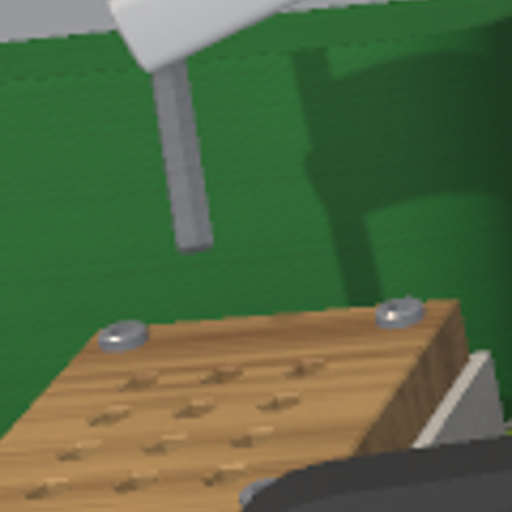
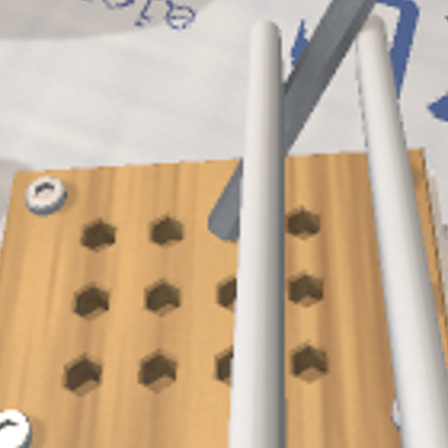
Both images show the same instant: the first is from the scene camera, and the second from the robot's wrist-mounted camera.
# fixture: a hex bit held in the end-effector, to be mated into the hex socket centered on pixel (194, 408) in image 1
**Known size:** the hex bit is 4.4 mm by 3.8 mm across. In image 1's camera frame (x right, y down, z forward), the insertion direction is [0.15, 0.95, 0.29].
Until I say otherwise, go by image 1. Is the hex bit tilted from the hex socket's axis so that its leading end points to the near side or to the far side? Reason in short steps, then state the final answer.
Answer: If it were straight, the hex bit would be seen about 71° from end-on
It's seen about 101° from end-on
Its tail end leans 101 - 71 = 30° to the far side, so its leading end points to the near side
=> Near side

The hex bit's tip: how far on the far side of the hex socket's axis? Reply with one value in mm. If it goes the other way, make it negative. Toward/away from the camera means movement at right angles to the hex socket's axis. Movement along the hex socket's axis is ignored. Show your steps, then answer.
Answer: Image 1: leading end at (195, 249), hex socket at (194, 408)
Image 2: leading end at (222, 228), hex socket at (235, 292)
Let g be the gap along the axis, d the offset away from image 1's camera, and s the offset to the right in image 1
s ≈ 3.9 mm
In image 1 it looks 17.3 mm out along the axis: 0.93 g + 0.36 d = 17.3
In image 2 it looks -0.5 mm across the axis (right is positive): 0.96 d + 0.29 s = -0.5
Solving: g = 19.3 mm, d = -1.7 mm
=> -1.7

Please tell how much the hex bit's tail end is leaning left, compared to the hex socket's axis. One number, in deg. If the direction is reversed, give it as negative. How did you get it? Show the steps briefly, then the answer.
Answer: Leading end at (195, 249)
10 mm back along its center line: (182, 163)
If it were straight, that would be at (177, 166)
The difference has a component of 6.4 px right
At about 9.09 px/mm, that's 6.4 / 9.09 = 0.7 mm
Its tail end leans asin(0.7 / 10) = 4° that way, so its leading end points left
=> -4

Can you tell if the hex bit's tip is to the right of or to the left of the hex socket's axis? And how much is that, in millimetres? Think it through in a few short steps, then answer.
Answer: Leading end at (195, 249), hex socket at (194, 408)
Gap along the axis ≈ 19.1 mm
Pushed straight in, it lands at (230, 405)
Its miss has a component of 35.3 px right
Scale that way ≈ 8.97 px/mm
Offset = 35.3 / 8.97 = 3.9 mm
=> 3.9 mm right
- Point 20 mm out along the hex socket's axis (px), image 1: (158, 246)
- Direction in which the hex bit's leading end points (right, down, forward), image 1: [0.19, 0.96, -0.22]
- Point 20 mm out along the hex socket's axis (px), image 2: (222, 195)
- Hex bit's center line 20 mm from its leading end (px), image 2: (291, 109)
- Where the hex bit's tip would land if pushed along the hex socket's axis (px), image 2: (235, 322)
